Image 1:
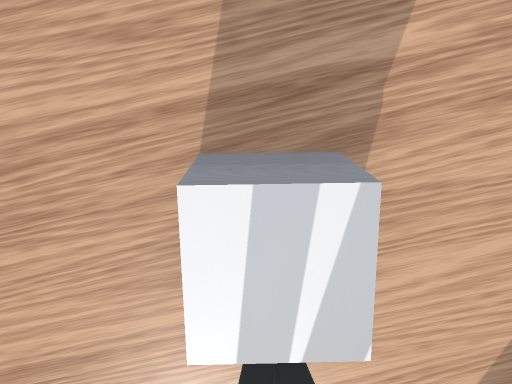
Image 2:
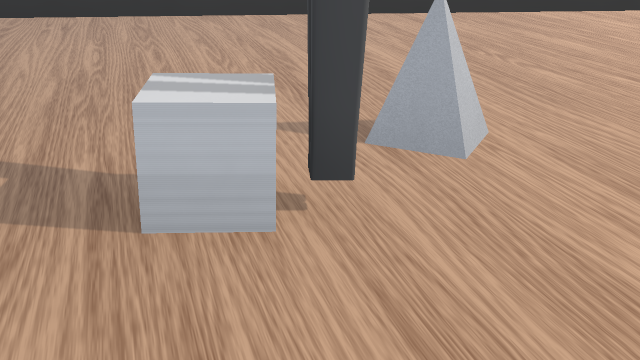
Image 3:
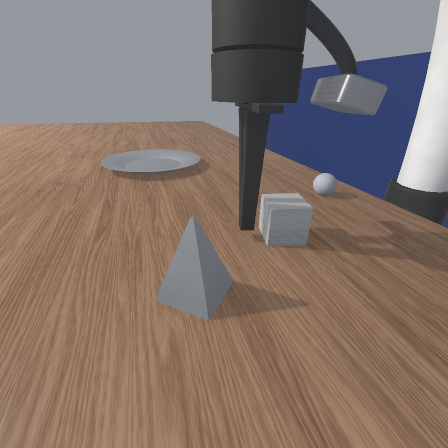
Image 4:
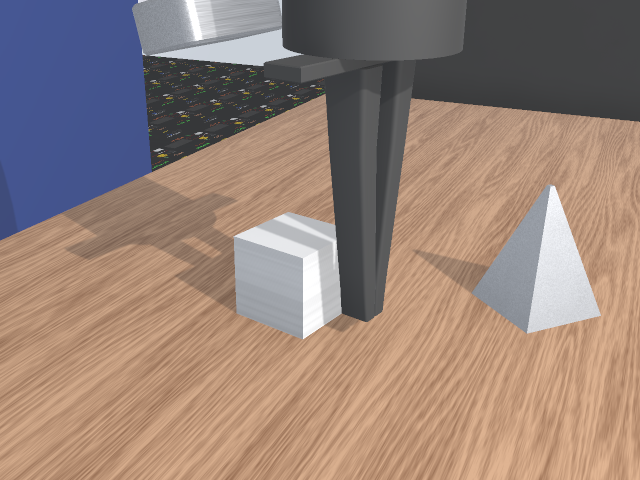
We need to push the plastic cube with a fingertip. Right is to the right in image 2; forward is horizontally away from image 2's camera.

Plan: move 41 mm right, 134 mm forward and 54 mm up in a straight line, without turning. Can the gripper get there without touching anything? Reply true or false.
true
